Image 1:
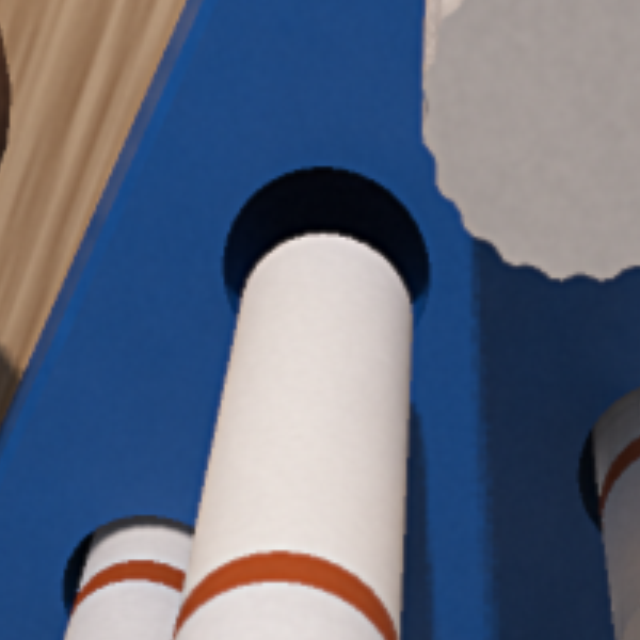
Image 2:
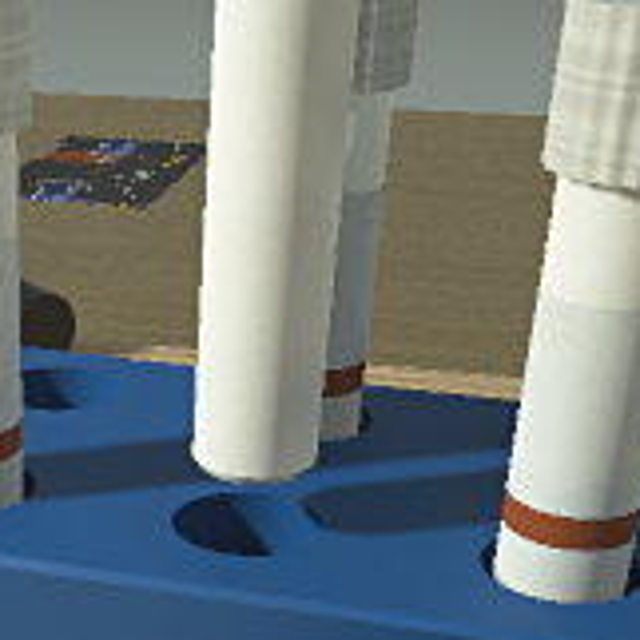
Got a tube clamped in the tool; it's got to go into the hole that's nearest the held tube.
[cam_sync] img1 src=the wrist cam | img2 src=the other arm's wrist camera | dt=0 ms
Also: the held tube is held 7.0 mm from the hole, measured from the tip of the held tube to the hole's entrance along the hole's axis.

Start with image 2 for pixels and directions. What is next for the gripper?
It's lined up and straight, so guide it straight in.

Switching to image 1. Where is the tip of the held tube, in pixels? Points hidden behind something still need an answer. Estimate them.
(327,316)

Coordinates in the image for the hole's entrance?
(326,274)

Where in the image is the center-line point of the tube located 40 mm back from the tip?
(295,579)

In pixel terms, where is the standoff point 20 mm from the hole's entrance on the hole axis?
(313,382)

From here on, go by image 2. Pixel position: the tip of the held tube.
(254,462)

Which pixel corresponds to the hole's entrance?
(246,523)

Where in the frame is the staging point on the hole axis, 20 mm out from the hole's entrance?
(258,347)

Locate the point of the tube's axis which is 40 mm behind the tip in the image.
(282,68)

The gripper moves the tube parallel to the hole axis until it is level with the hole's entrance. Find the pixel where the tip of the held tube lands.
(249,521)

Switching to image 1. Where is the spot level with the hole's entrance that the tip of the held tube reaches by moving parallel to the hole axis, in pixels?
(331,281)

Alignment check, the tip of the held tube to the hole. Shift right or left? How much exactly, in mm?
Left, 0.4 mm

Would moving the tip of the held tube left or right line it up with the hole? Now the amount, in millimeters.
Left, 0.4 mm
